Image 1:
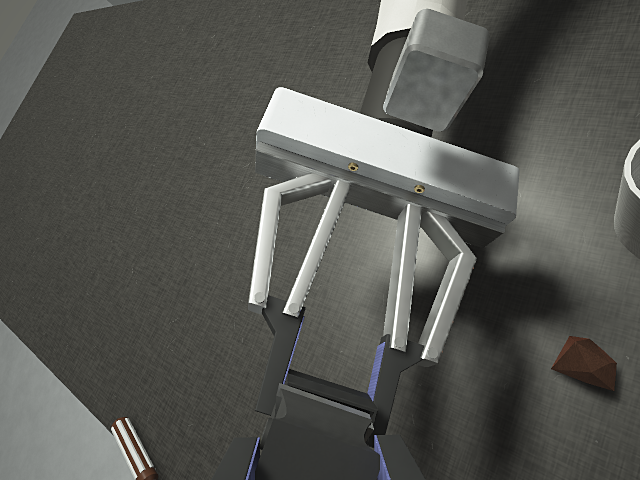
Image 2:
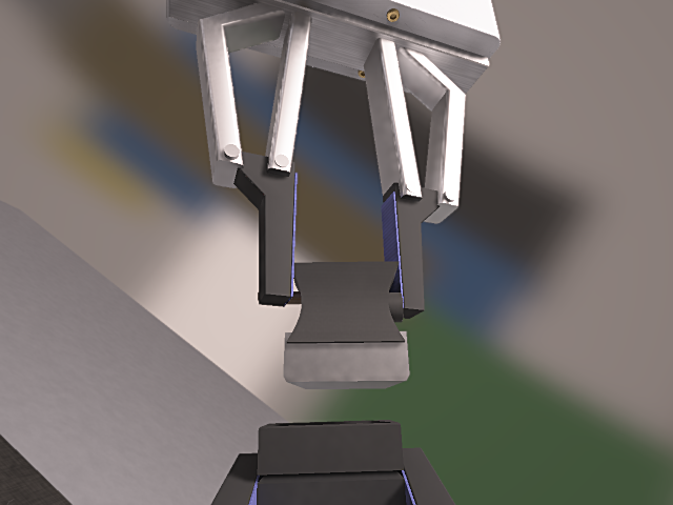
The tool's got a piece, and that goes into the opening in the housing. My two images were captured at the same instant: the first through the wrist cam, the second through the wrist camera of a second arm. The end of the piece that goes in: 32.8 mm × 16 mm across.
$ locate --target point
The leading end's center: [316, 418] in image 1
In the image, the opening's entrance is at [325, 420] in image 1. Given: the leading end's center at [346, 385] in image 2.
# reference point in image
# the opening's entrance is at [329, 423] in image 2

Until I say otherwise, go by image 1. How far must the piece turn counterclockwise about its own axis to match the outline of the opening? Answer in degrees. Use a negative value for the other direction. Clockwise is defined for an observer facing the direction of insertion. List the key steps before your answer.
Across its leading end, its midline runs from [275, 404] to [357, 433]
Matched to the opening, that would run from [275, 405] to [357, 432]
So it's rolled about 1° clockwise
Answer: 1
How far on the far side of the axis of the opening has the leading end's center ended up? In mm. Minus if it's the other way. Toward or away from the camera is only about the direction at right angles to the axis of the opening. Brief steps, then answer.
Image 1: leading end at [316, 418], opening at [325, 420]
Image 2: leading end at [346, 385], opening at [329, 423]
Let g be the gap along the axis, d the offset away from image 1's camera, and s the offset to the right in image 1
s ≈ -2.9 mm
In image 1 it looks -1.3 mm out along the axis: 0.32 g + 0.95 d + 0.03 s = -1.3
In image 2 it looks 9.5 mm out along the axis: 1.0 g + 0.04 d - 0.02 s = 9.5
Solving: g = 9.6 mm, d = -4.5 mm
Answer: -4.5
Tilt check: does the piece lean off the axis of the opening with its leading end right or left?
right
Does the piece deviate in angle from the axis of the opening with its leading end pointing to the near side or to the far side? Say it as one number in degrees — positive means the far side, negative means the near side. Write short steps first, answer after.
If it were straight, the piece would be seen about 18° from end-on
It's seen about 23° from end-on
Its back end leans 23 - 18 = 5° to the far side, so its leading end points to the near side
Answer: -5
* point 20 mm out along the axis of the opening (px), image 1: [329, 441]
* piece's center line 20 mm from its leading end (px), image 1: [317, 447]
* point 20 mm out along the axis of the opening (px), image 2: [328, 348]
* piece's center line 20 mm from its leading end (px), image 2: [344, 314]
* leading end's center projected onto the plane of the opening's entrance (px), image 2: [347, 422]
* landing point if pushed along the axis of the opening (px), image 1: [315, 410]
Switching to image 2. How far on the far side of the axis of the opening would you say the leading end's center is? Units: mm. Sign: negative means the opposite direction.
-2.4
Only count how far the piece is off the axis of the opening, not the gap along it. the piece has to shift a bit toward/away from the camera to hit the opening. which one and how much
away, 2.4 mm
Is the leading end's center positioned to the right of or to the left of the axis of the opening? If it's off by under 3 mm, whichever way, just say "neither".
right
